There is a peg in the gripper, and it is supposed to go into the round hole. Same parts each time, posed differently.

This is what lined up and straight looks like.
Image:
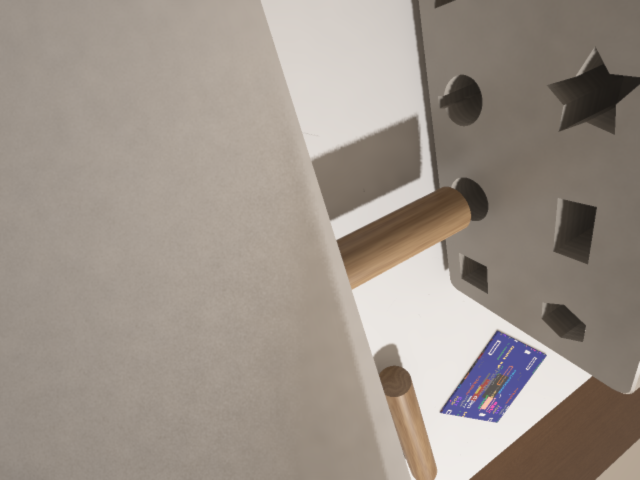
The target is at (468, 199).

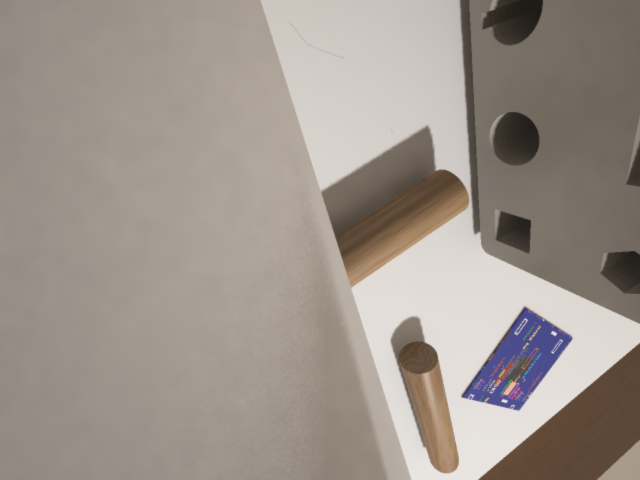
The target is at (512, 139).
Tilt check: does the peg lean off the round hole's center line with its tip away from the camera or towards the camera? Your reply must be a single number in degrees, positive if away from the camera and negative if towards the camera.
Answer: -4

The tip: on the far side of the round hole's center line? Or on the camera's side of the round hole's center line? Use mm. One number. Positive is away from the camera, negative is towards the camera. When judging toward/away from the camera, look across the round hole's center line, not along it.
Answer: +16

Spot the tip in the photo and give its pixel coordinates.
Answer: (449, 190)

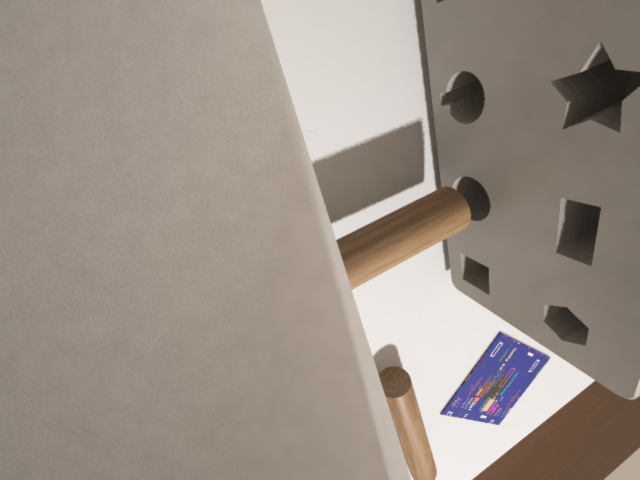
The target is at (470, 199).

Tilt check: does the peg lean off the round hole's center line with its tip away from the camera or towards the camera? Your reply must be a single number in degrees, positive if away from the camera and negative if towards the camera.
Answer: +1

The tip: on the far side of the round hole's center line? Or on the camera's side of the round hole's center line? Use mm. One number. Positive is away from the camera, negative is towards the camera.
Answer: +2

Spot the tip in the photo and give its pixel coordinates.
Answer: (452, 208)

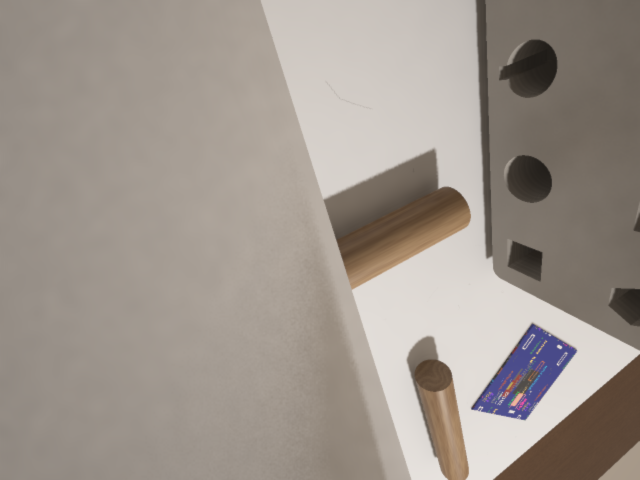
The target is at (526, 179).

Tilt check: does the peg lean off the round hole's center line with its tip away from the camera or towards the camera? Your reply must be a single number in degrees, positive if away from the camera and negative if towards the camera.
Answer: 0

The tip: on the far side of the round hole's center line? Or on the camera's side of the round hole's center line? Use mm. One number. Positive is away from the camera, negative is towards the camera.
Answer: +12

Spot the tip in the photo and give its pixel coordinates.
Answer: (452, 208)

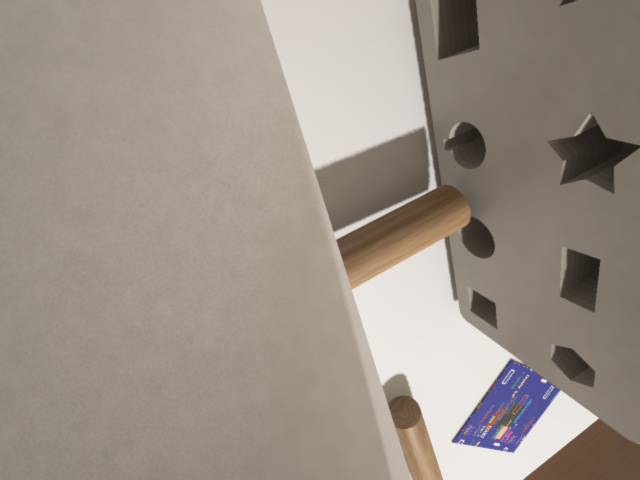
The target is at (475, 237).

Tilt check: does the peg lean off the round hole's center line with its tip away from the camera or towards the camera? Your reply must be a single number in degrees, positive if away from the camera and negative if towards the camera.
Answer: +1

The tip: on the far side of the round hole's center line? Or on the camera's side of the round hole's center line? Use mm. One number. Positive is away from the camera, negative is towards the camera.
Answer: -5

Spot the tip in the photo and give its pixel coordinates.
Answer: (451, 206)

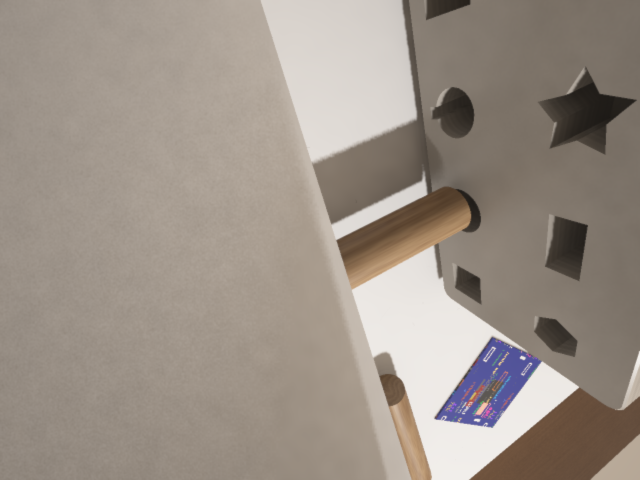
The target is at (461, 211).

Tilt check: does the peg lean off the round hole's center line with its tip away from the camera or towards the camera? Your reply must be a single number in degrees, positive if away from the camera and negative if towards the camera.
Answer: 0

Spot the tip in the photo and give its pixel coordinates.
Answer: (452, 208)
